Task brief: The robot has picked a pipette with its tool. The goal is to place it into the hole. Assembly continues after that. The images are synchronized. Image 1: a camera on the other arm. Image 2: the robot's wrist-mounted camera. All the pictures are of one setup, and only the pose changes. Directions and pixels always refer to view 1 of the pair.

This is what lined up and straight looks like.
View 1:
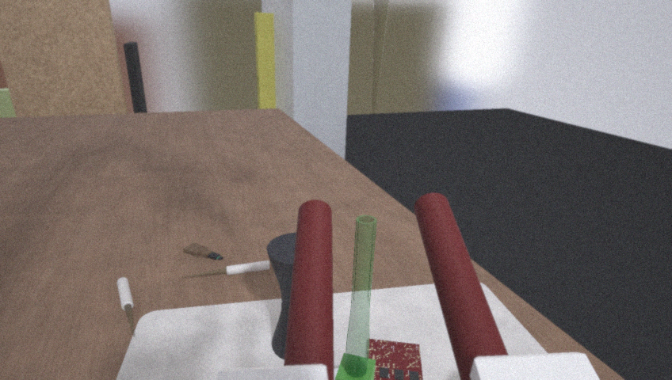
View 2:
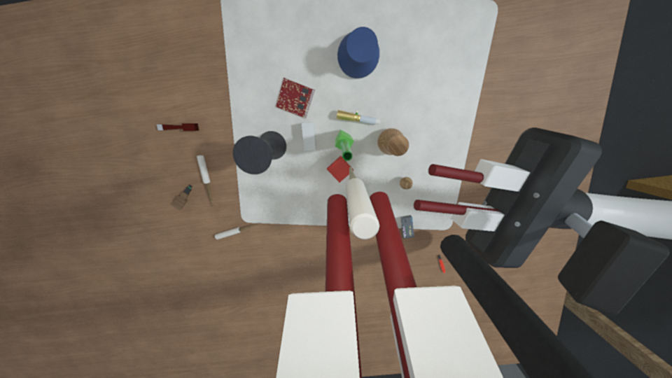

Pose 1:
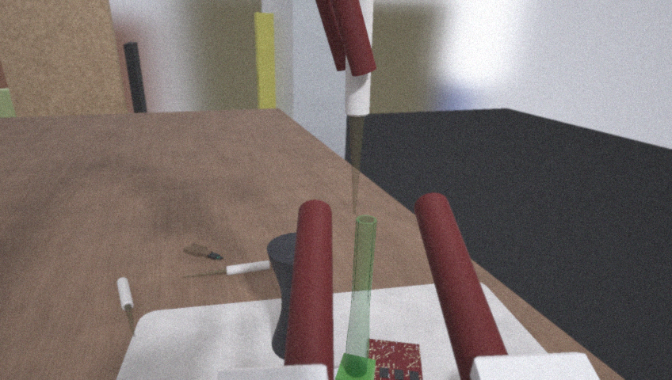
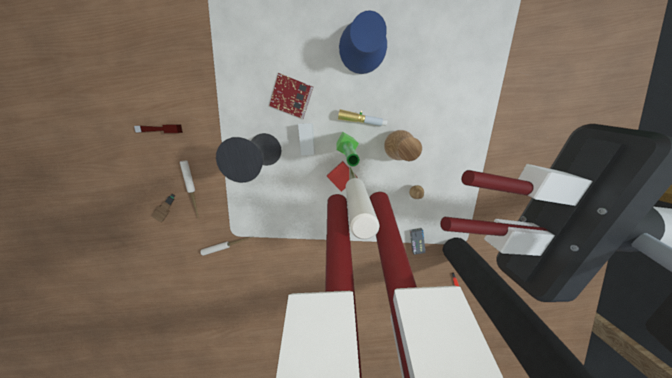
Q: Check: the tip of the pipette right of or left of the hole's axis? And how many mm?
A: left, 6.6 mm

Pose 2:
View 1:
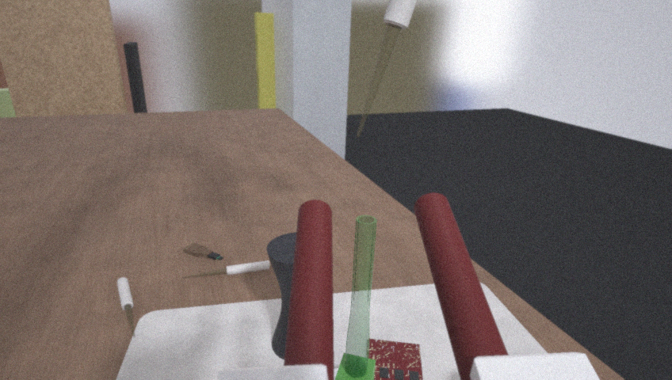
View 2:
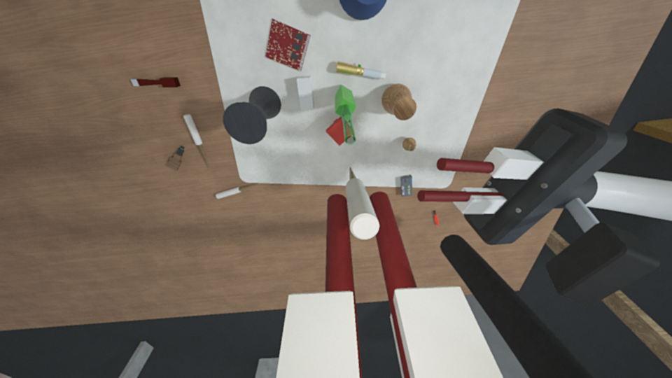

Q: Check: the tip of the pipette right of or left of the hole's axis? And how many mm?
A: left, 7.0 mm

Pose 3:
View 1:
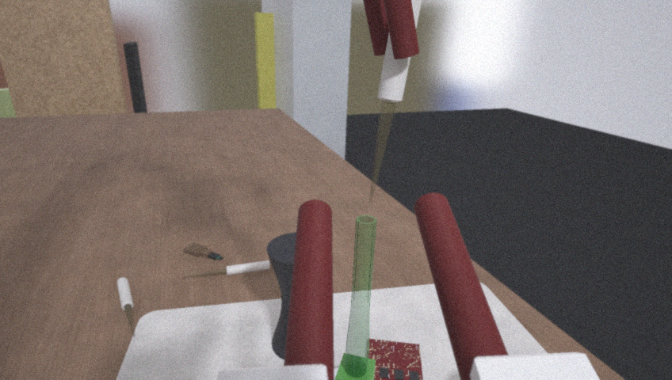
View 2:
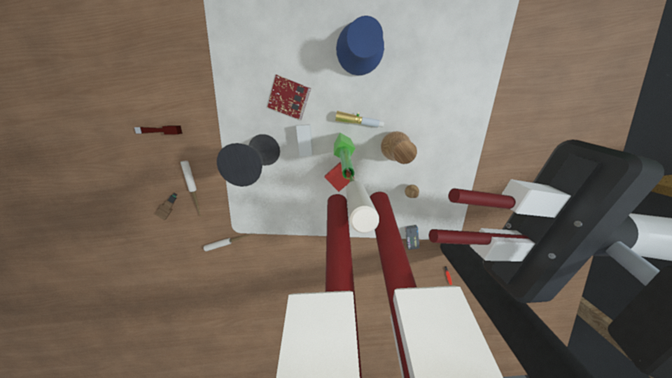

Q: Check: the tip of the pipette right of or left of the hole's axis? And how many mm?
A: right, 1.5 mm

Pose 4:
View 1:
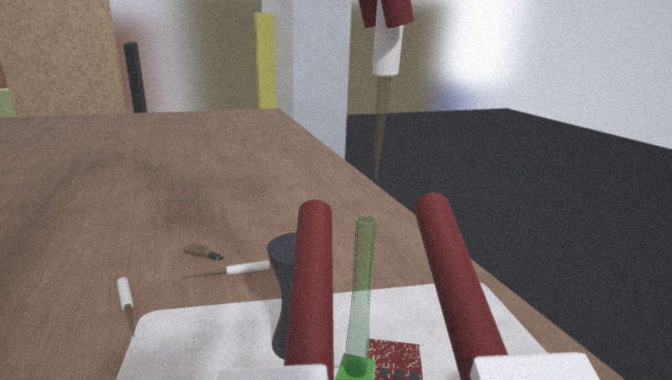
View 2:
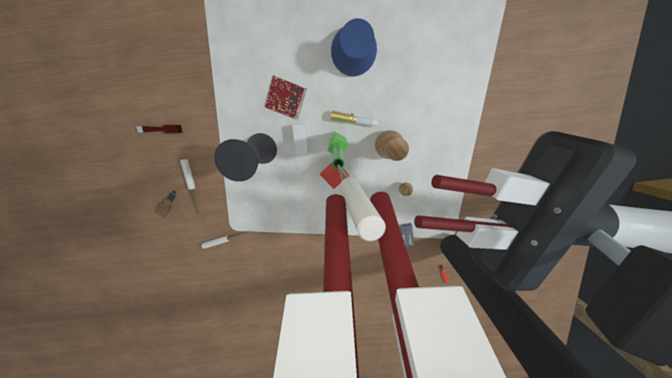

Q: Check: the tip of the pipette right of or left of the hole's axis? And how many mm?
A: right, 3.2 mm
